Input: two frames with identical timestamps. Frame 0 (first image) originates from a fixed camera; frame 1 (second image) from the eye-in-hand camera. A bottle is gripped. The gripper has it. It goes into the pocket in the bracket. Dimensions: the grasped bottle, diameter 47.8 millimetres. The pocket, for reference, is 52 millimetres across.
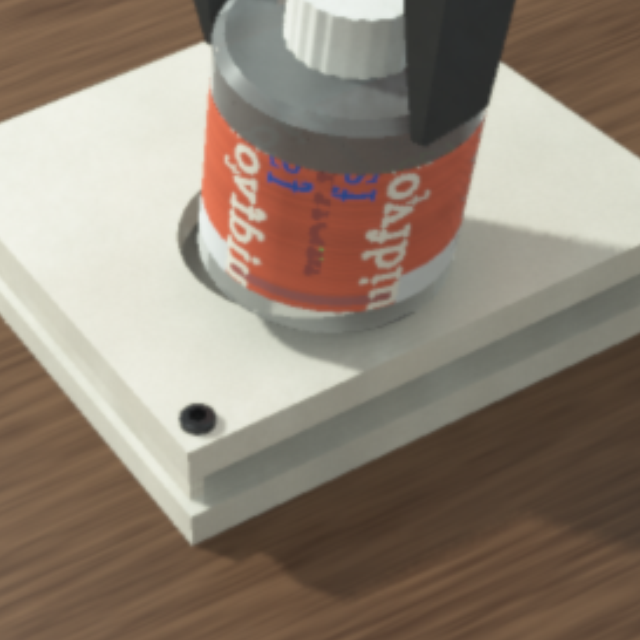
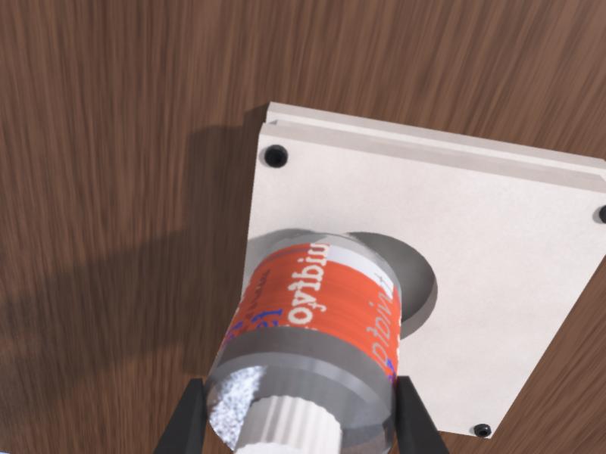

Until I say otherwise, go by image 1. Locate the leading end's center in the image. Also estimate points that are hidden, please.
(323, 248)

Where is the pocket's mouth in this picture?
(309, 230)

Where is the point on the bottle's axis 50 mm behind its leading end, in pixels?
(354, 37)

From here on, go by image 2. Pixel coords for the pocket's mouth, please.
(358, 295)

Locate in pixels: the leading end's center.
(326, 290)

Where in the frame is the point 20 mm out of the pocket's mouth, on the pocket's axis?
(359, 339)

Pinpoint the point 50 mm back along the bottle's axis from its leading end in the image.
(294, 425)

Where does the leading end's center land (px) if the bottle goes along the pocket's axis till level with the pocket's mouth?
(326, 279)

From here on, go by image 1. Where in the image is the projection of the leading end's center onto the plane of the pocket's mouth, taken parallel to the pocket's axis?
(323, 270)

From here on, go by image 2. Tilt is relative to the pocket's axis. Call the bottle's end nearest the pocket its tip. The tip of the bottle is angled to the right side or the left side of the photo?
It is angled to the right side.

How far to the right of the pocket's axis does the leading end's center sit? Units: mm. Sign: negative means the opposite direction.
-10.6

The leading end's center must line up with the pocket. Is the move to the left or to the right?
Right

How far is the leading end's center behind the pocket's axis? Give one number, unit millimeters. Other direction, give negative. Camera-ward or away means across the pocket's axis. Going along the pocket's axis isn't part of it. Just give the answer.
-6.8

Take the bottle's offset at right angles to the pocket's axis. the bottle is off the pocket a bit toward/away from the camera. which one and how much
toward, 6.8 mm

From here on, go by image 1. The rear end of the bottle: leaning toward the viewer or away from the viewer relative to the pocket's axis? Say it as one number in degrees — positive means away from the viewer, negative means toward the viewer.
-5

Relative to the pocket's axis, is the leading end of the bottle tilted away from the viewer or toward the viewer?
Away
